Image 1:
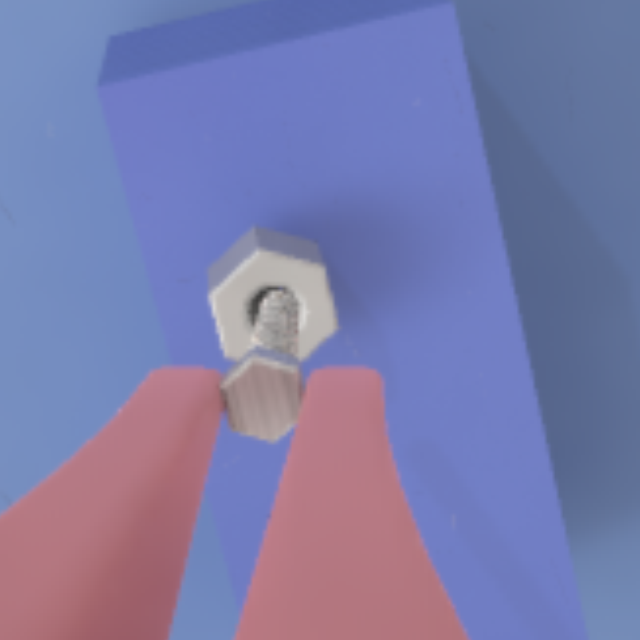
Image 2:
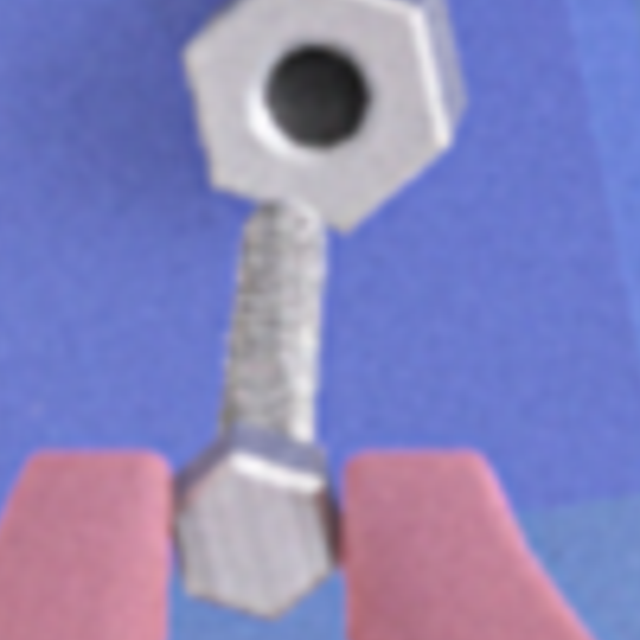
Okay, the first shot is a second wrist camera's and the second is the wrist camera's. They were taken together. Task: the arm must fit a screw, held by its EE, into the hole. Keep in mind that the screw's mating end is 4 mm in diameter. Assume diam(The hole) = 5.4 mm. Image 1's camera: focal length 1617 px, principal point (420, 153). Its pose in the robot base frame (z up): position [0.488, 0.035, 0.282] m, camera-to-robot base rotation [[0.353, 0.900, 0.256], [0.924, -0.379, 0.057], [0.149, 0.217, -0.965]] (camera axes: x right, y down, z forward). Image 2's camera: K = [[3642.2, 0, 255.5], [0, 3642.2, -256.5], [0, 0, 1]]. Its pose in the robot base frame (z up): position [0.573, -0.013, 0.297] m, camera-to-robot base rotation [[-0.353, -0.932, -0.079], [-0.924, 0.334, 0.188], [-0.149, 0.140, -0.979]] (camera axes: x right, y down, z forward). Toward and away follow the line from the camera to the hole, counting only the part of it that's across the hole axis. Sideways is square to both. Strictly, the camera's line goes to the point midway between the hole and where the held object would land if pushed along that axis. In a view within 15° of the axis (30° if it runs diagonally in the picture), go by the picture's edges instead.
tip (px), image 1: (280, 308)
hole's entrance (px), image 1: (274, 313)
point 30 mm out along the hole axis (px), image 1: (296, 422)
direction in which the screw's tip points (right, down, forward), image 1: [-0.04, -0.12, 0.99]
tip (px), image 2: (283, 236)
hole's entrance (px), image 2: (314, 100)
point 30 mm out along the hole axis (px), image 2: (218, 270)
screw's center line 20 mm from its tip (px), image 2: (266, 412)
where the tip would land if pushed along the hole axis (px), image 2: (314, 178)
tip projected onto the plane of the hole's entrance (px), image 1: (274, 276)
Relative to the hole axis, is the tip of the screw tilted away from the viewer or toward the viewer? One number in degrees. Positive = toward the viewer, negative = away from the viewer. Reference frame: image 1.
-6.5
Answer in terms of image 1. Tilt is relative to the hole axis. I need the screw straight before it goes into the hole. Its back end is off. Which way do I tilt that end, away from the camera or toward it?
Away from the camera.
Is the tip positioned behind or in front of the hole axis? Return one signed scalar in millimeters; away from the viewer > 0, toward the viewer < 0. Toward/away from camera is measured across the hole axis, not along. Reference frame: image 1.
-3.9
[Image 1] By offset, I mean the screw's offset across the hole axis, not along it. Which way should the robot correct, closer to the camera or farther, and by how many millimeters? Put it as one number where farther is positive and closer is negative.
+3.9 mm
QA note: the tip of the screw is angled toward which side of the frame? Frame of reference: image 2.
Left
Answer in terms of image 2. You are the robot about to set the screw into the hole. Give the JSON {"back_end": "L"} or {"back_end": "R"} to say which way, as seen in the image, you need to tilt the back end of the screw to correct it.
{"back_end": "L"}
